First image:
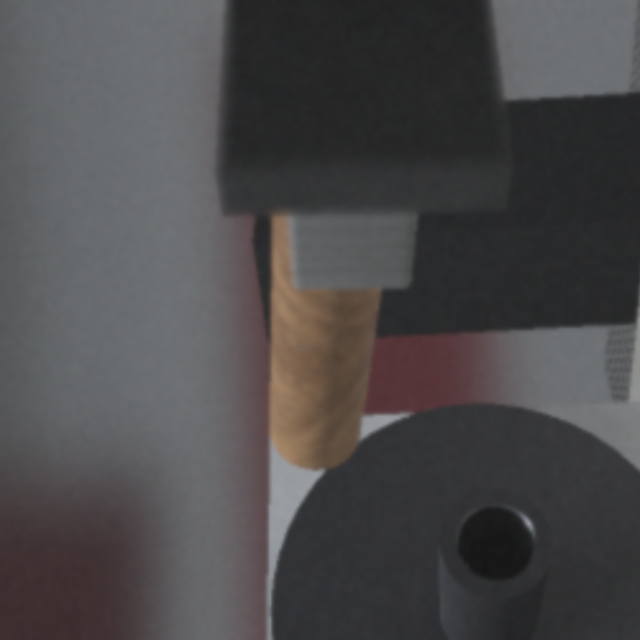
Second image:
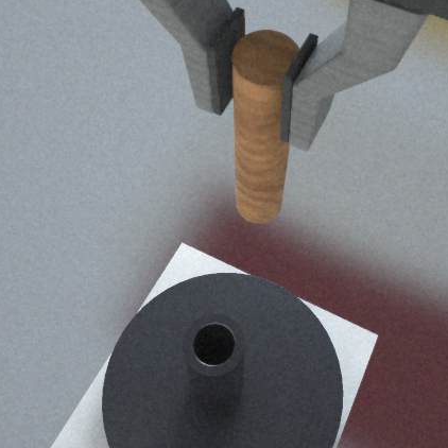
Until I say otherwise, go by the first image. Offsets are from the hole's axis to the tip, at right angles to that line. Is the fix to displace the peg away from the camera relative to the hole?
No

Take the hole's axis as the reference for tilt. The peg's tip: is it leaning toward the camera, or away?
toward

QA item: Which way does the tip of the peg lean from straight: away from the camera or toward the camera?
The tip leans 3° toward the camera.

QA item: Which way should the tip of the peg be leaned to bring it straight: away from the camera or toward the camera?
The tip should be leaned 3° away from the camera.

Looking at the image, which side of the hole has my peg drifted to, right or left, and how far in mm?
Left, 32.8 mm

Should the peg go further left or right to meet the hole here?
right

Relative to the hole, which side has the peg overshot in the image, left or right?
Left

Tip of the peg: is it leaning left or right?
Left.
